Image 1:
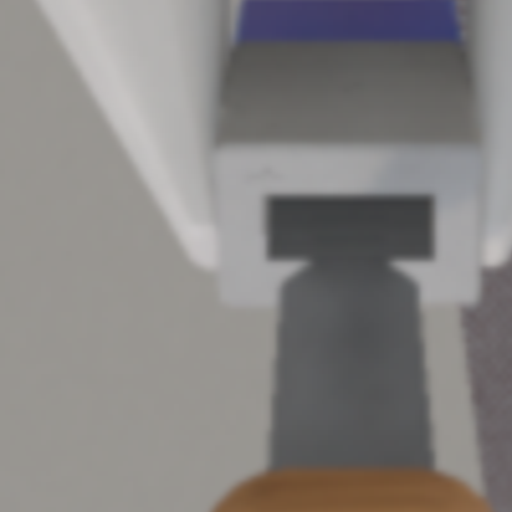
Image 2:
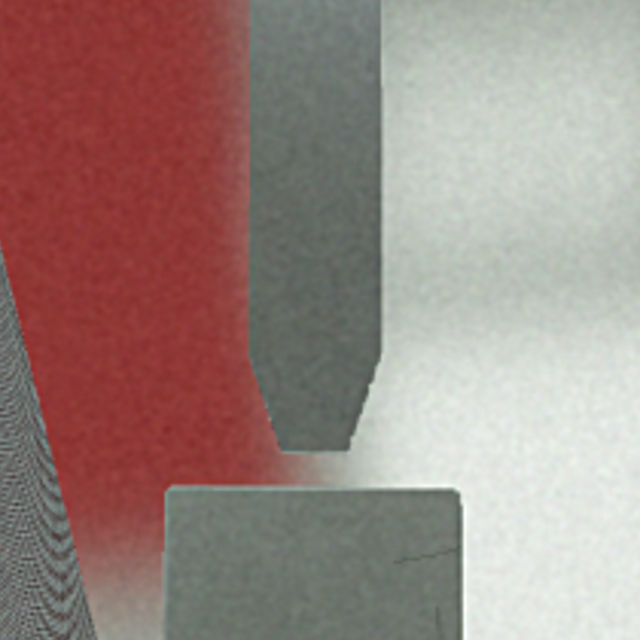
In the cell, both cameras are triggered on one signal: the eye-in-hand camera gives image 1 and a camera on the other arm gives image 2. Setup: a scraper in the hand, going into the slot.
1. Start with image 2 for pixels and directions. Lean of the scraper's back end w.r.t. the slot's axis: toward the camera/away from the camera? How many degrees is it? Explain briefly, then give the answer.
Tip at x=314, y=452
30 mm back along its center line: x=315, y=95
If it were straight, that would be at x=315, y=96
The difference has a component of 1.3 px toward the camera
At about 7.04 px/mm, that's 1.3 / 7.04 = 0.2 mm
Its back end leans asin(0.2 / 30) = 0° that way
Answer: 0 degrees
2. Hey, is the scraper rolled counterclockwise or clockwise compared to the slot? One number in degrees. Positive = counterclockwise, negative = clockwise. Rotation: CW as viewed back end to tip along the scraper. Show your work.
Across its tip, its midline runs from x=282, y=452 to x=347, y=453
Matched to the slot, that would run from x=282, y=452 to x=347, y=453
So it's rolled about 0°
Answer: 0
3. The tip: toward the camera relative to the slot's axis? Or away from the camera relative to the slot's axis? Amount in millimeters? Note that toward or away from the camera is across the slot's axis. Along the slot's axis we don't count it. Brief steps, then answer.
Image 2: tip at x=314, y=452, slot at x=313, y=508
Image 1: tip at x=349, y=262, slot at x=350, y=228
Let g be the gap along the axis, d the offset away from image 2's camera, and s the offset to the right in image 2
s ≈ 0.1 mm
In image 2 it looks 4.4 mm out along the axis: 0.97 g - 0.26 d = 4.4
In image 1 it looks 2.7 mm out along the axis: 0.3 g + 0.96 d = 2.7
Solving: g = 4.9 mm, d = 1.3 mm
Answer: Away, 1.3 mm
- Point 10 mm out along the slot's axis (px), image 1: x=350, y=267
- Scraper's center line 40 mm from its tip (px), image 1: x=351, y=454
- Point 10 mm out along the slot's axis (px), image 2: x=314, y=385
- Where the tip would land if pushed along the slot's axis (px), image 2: x=314, y=513
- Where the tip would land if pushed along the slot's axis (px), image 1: x=349, y=243
